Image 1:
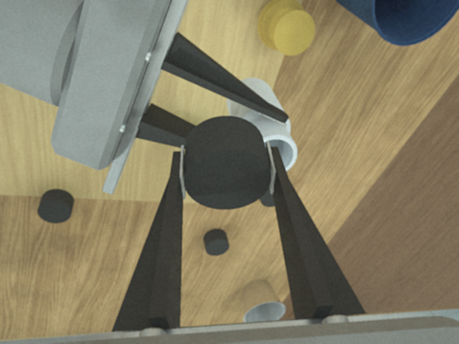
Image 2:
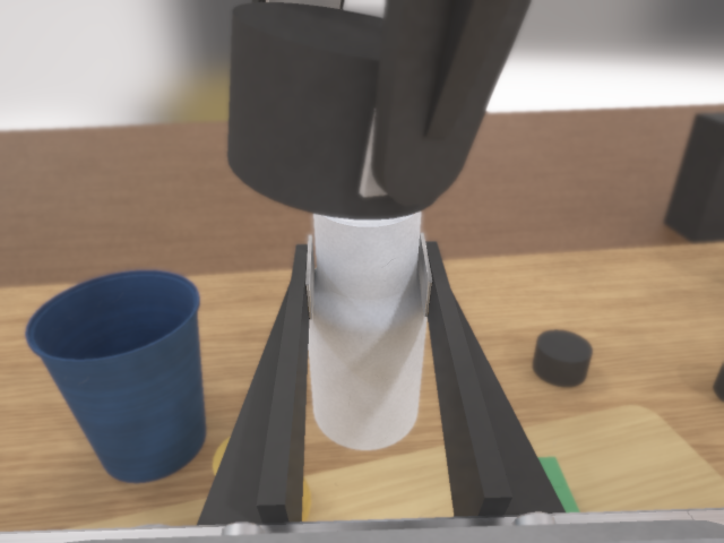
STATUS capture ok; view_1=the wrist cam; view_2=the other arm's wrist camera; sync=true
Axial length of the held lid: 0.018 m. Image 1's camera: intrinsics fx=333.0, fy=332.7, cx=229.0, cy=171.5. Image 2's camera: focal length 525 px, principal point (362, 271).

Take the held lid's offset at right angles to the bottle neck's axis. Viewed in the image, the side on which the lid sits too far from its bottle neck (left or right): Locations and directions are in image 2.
Left
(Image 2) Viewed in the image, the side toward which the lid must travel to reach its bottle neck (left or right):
Right
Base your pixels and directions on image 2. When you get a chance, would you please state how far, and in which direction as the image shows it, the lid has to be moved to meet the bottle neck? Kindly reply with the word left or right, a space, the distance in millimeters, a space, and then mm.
right 5 mm
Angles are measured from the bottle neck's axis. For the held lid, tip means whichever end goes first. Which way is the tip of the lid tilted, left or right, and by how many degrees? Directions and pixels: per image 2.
Left, 10 degrees
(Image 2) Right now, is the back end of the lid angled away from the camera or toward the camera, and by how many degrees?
Away from the camera, 2 degrees
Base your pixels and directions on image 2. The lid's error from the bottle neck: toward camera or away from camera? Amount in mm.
Toward camera, 31 mm.
